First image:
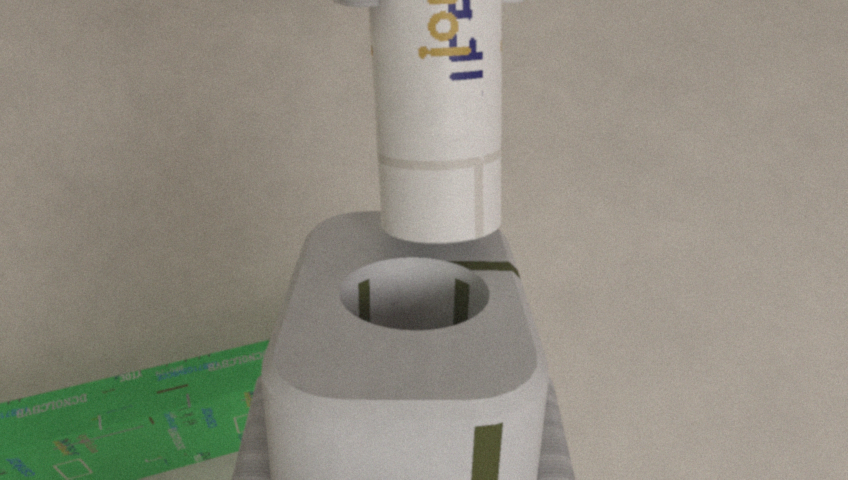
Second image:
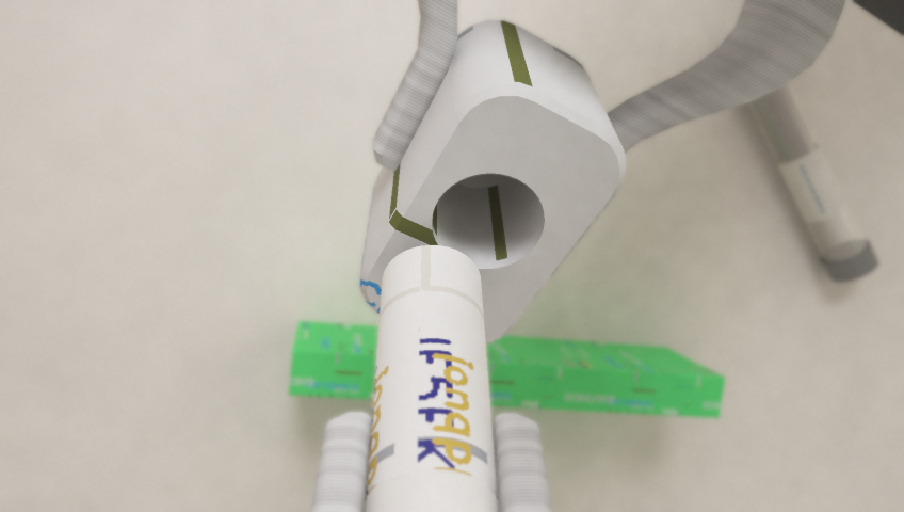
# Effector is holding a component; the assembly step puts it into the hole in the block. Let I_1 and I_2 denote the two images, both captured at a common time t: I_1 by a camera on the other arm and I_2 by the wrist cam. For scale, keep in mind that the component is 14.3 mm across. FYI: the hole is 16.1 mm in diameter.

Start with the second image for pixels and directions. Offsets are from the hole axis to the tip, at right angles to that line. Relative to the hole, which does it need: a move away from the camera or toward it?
toward

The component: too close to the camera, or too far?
Too far

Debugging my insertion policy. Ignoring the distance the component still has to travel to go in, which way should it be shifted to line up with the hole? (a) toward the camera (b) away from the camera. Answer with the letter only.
a

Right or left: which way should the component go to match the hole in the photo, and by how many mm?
Right, 8 mm

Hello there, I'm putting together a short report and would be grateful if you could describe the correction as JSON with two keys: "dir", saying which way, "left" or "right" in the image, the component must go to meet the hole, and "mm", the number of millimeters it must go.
{"dir": "right", "mm": 8}

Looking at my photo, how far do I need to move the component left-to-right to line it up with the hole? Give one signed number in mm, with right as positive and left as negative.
+8 mm

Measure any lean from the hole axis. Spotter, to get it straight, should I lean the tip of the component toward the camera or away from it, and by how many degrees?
Away from the camera, 6°

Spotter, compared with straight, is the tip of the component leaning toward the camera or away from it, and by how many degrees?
Toward the camera, 6°
